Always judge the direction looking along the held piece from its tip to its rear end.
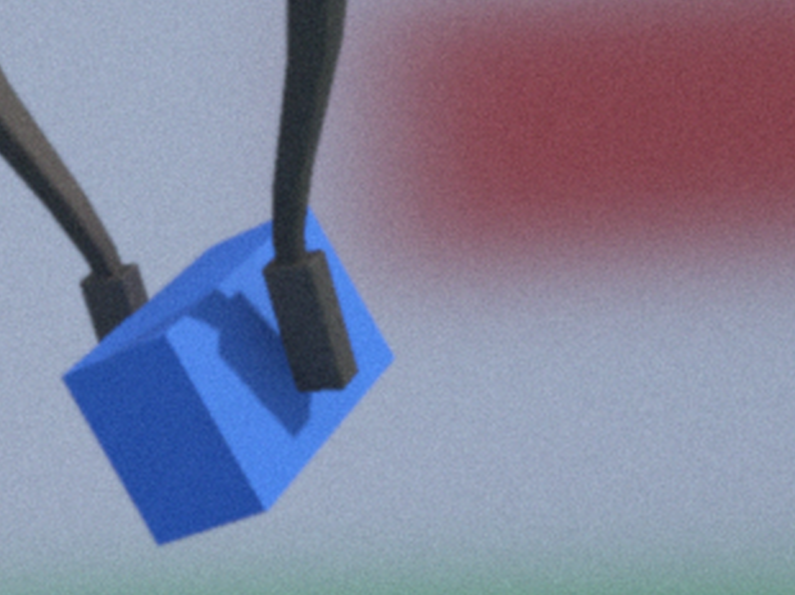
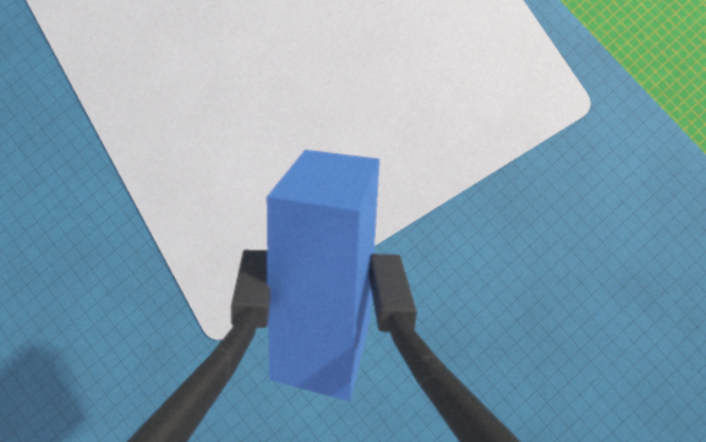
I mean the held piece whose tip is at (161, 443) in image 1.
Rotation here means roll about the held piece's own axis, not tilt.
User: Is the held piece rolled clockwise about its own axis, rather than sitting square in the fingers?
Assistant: no

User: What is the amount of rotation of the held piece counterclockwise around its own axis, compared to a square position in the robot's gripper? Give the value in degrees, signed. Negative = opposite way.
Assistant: 16

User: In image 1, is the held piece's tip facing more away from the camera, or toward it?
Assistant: toward
